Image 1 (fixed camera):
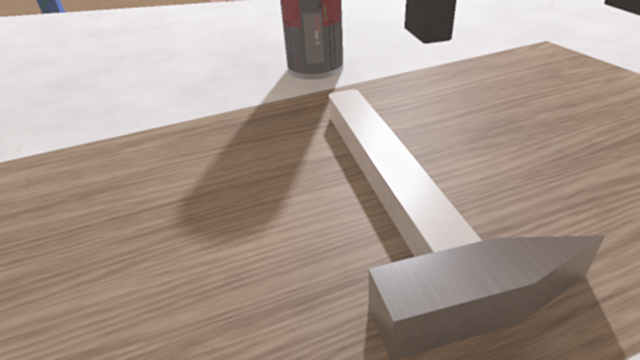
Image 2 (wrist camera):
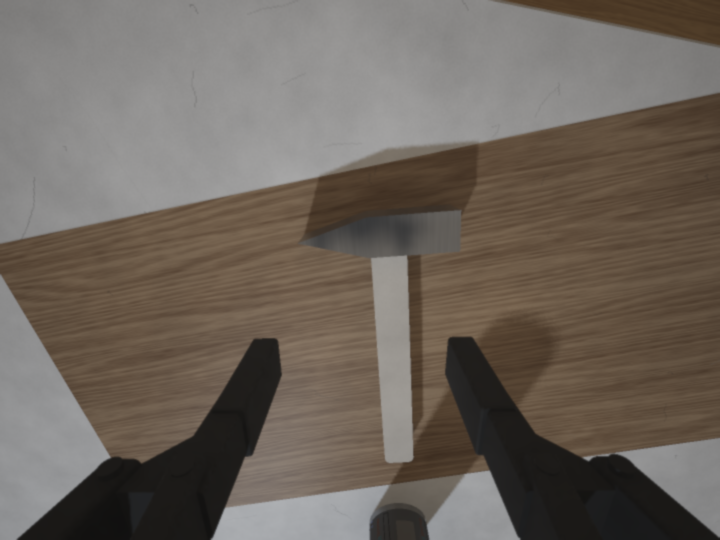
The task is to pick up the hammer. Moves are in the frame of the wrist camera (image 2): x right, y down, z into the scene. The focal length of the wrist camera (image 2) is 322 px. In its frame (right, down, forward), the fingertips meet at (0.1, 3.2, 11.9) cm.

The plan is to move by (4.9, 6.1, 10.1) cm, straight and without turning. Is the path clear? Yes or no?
Yes
